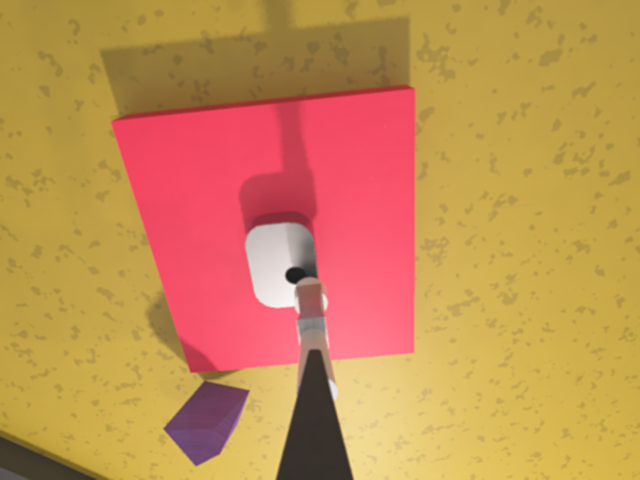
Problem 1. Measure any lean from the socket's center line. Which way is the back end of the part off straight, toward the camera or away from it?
Toward the camera, by 3°.
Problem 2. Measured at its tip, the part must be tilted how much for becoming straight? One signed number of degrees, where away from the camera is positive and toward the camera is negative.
-3°
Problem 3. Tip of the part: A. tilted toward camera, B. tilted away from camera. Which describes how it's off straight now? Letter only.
B
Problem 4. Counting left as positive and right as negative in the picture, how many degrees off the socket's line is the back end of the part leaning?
-2°
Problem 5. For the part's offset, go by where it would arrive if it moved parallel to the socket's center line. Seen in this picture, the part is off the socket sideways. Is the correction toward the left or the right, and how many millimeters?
Toward the left, 7.3 mm
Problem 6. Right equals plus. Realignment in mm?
-7.3 mm
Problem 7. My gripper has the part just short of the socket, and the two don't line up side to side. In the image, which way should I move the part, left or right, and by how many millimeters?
Left, 7.3 mm
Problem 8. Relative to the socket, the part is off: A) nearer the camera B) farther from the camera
B
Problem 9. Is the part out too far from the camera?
Yes
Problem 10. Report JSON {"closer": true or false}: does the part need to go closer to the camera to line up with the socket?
{"closer": true}
